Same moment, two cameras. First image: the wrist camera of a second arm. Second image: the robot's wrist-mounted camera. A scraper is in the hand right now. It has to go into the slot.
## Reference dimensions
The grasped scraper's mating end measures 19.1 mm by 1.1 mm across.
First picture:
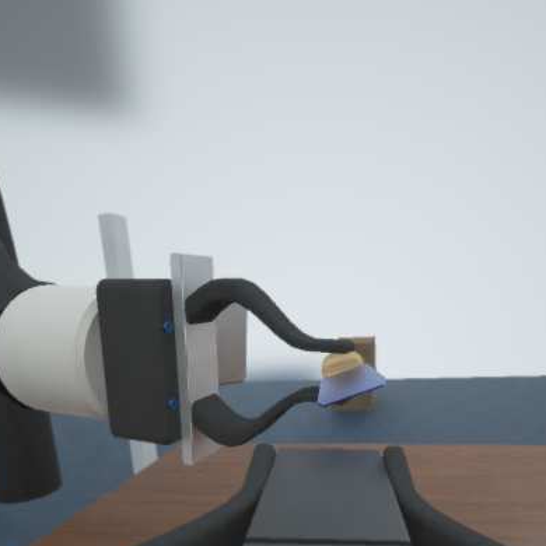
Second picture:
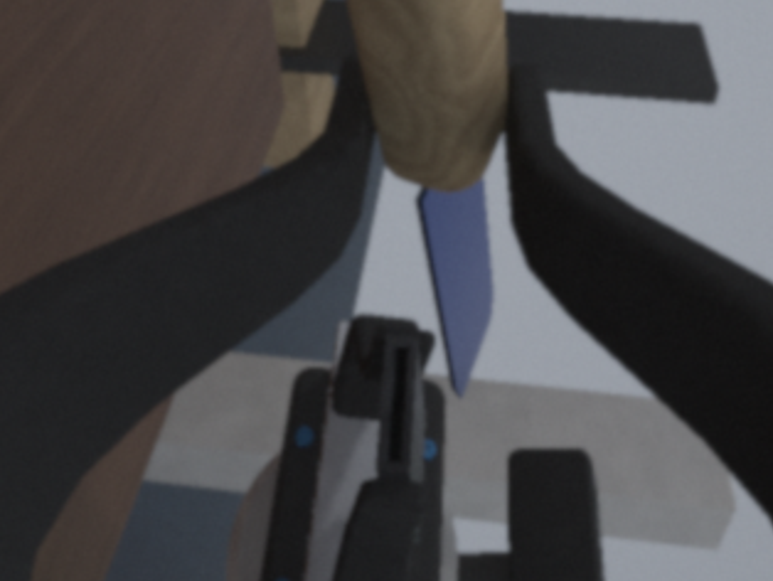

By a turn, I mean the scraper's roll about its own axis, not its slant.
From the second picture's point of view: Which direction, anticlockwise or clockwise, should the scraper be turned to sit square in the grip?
anticlockwise
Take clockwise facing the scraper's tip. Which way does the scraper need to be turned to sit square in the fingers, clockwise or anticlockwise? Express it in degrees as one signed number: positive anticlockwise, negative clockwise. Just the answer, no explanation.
-20
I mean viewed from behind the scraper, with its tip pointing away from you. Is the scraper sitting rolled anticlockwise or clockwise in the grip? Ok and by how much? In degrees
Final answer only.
20° clockwise
